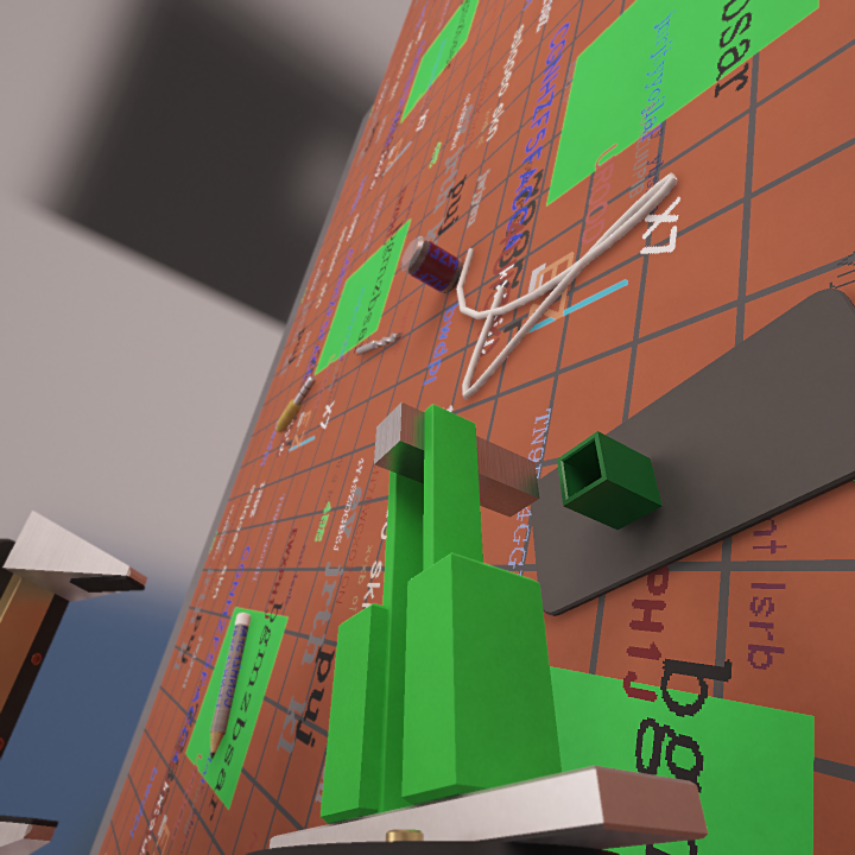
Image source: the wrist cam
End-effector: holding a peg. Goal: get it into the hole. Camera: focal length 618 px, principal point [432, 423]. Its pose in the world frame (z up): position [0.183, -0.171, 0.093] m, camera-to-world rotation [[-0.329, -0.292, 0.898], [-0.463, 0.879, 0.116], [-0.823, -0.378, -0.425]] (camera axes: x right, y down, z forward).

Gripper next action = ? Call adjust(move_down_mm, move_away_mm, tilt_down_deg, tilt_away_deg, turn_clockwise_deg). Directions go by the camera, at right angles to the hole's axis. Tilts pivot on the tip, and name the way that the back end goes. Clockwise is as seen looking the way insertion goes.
adjust(-11.2, -5.2, -1, 1, 0)

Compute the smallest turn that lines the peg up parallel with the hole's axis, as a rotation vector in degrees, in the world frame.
[1, 1, 0]

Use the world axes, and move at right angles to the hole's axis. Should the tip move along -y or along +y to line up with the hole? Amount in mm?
-y, 11.7 mm

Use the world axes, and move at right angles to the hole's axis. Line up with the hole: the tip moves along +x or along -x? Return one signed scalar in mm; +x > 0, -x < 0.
-3.7

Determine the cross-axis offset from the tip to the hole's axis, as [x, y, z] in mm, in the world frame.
[-3.7, -11.7, 0.0]
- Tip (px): [522, 489]
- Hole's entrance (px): [580, 468]
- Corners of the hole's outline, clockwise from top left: [561, 461], [593, 439], [600, 476], [567, 497]
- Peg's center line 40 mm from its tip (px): [391, 434]
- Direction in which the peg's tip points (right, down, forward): [0.82, 0.36, 0.45]
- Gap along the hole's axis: 9.9 mm
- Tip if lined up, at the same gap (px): [551, 454]
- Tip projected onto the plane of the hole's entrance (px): [550, 502]
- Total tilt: 2°
